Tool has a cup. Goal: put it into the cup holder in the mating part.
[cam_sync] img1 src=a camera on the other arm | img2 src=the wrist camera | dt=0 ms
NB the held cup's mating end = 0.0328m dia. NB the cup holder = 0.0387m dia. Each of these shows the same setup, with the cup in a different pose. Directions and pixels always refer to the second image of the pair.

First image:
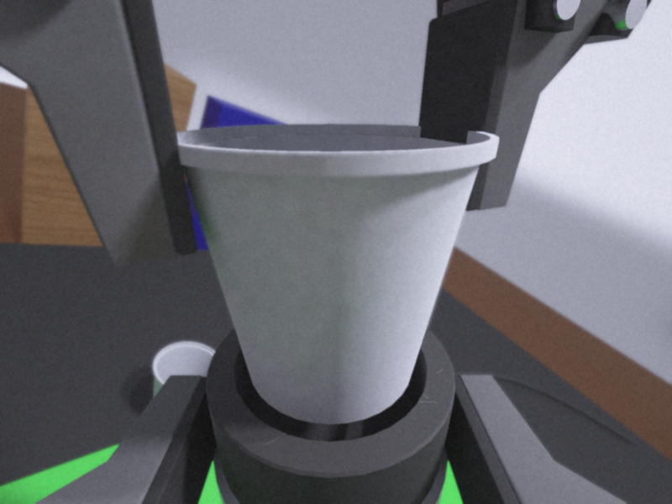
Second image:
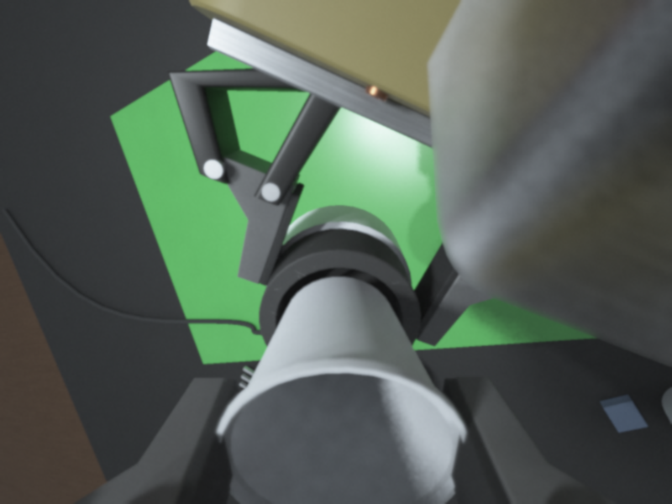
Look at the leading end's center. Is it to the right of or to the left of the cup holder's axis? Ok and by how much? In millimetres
0.0 mm
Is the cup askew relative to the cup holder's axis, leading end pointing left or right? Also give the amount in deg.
0°
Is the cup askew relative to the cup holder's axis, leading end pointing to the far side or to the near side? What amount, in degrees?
0°
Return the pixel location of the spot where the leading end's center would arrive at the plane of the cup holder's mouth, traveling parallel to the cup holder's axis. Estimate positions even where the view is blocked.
[339, 324]
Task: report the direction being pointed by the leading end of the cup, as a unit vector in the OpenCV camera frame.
[0.02, -0.41, 0.91]

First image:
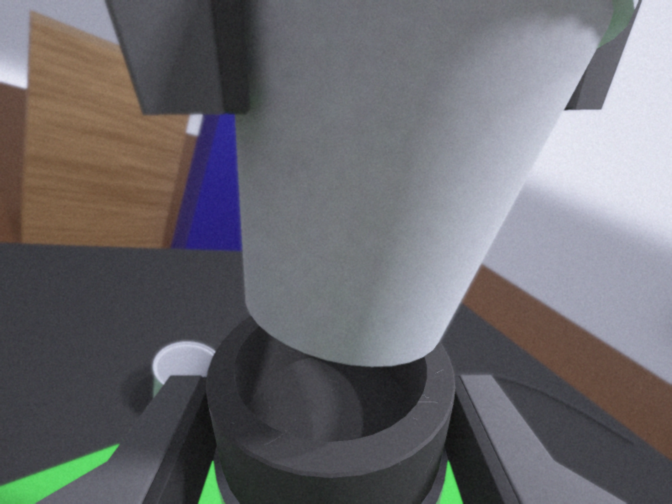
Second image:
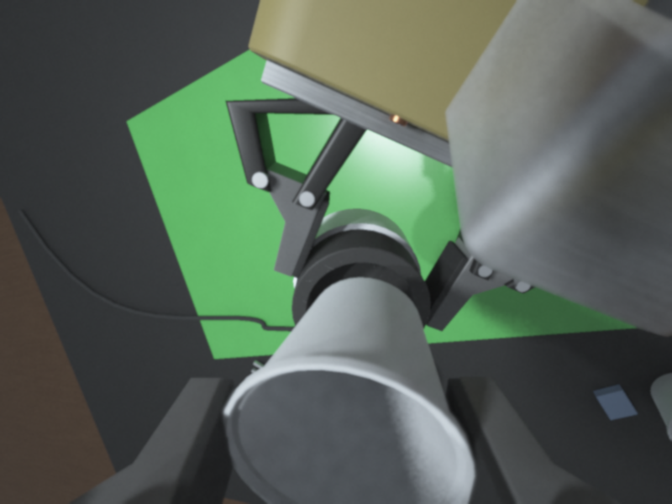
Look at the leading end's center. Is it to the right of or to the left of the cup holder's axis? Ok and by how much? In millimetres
right, 0.8 mm
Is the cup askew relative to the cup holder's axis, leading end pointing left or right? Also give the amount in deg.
right, 11°
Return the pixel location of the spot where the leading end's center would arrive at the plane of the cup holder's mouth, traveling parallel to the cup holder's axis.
[361, 297]
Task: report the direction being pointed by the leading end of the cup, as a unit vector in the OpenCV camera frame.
[0.20, -0.40, 0.89]

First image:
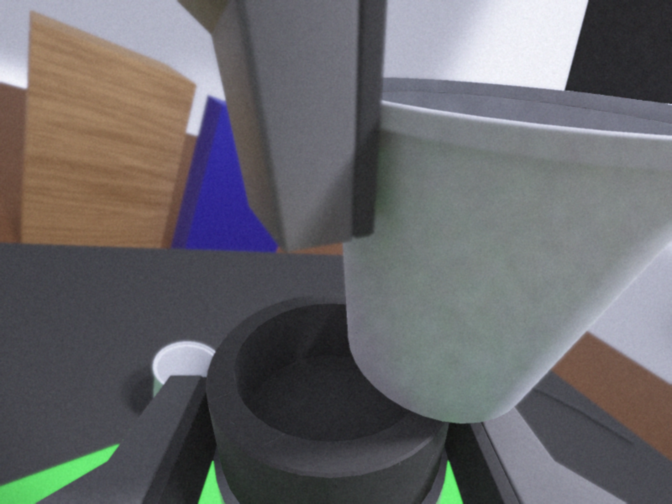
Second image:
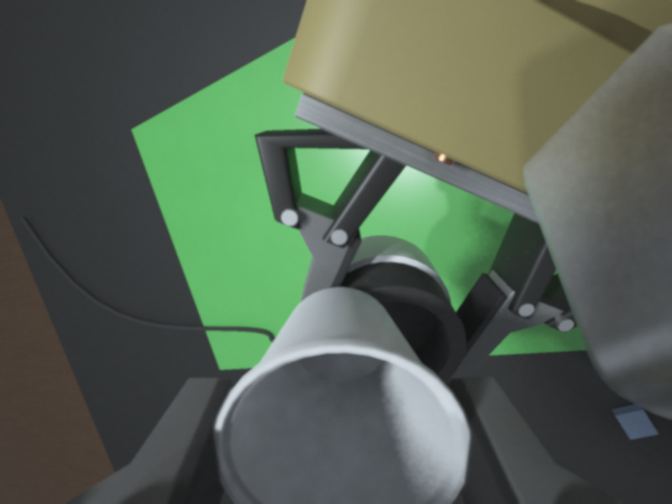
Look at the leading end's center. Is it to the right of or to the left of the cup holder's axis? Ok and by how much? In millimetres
left, 15.8 mm
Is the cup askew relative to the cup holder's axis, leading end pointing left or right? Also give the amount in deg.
left, 1°
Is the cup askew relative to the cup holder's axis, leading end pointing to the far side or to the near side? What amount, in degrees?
far side, 8°
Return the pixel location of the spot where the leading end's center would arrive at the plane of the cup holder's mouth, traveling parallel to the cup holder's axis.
[339, 326]
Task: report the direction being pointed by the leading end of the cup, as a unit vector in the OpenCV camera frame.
[0.02, -0.28, 0.96]

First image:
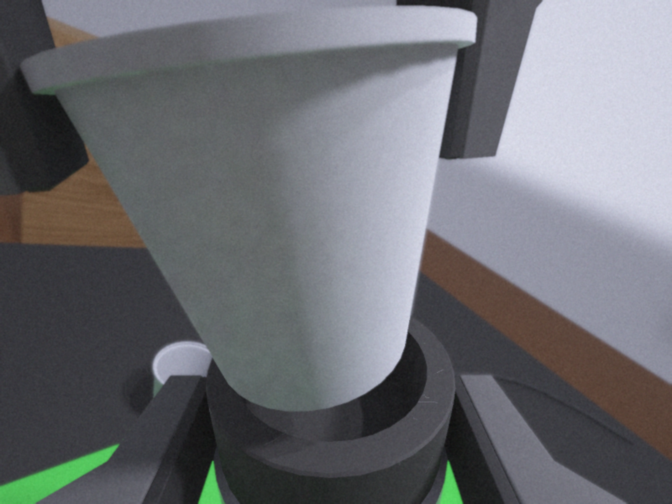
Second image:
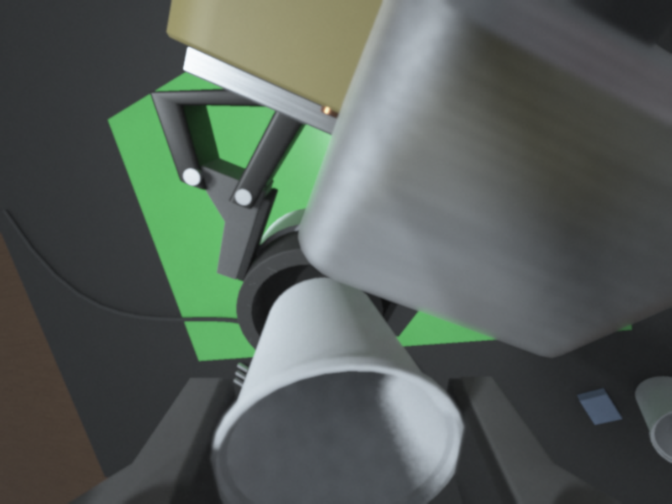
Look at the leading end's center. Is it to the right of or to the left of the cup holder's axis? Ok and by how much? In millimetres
right, 4.6 mm
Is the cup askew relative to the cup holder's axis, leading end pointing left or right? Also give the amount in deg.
left, 7°
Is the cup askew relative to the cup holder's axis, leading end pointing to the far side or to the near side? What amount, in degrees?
far side, 1°
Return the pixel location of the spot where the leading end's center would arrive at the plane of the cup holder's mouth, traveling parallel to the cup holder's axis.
[323, 307]
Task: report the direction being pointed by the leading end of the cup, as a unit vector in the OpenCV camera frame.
[-0.10, -0.40, 0.91]
